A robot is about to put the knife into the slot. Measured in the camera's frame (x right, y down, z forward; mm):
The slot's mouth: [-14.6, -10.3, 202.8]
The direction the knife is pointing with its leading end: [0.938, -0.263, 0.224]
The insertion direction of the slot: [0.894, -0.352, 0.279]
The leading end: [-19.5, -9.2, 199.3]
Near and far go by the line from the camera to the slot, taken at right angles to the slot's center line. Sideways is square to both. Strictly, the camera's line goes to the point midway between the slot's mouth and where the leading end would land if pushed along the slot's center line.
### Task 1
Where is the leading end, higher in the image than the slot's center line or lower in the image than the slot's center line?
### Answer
higher
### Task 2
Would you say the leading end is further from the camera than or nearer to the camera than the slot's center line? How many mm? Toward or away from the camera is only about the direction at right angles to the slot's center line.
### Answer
1.9 mm nearer
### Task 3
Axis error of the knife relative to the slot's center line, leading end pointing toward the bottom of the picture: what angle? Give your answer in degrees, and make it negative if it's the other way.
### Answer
5
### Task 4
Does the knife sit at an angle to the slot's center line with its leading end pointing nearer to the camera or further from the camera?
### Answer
nearer
